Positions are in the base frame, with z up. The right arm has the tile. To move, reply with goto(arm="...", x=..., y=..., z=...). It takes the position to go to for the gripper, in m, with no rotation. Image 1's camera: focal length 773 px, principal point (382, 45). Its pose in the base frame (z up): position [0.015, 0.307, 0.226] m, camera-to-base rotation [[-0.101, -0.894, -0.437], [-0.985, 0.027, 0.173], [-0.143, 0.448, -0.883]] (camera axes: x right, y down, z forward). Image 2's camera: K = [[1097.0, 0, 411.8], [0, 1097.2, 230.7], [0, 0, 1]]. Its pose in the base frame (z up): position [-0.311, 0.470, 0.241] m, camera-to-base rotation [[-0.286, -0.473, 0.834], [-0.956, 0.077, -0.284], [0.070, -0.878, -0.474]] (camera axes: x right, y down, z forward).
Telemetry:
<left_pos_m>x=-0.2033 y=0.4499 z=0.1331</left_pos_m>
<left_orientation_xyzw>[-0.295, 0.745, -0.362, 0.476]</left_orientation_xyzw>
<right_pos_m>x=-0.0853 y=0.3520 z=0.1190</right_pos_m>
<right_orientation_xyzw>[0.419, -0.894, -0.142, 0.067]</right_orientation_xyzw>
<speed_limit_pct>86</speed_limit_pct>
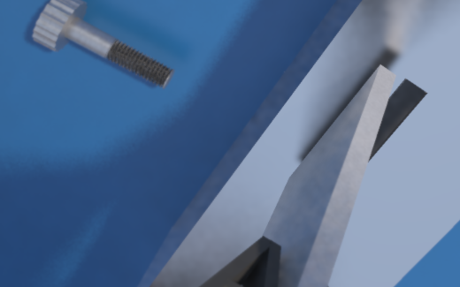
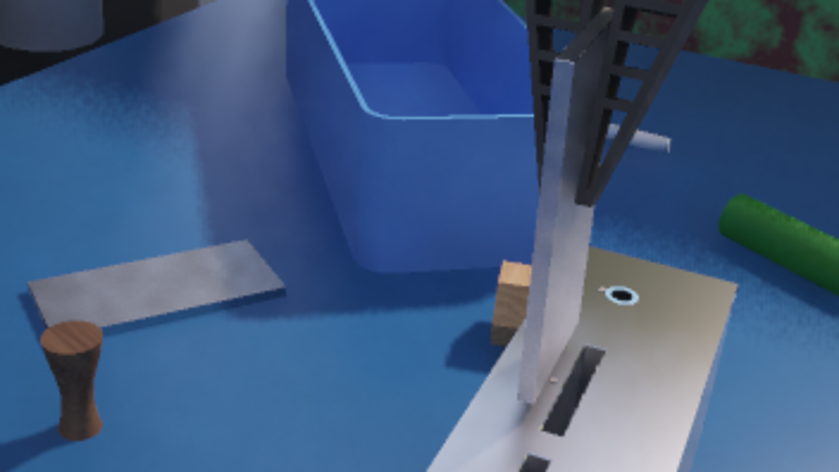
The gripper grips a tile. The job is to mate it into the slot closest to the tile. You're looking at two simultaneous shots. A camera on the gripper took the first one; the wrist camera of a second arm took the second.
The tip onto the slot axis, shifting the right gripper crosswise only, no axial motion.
goto(arm="right", x=-0.0934, y=0.3472, z=0.1190)

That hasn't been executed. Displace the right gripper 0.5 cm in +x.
goto(arm="right", x=-0.0803, y=0.3520, z=0.1190)
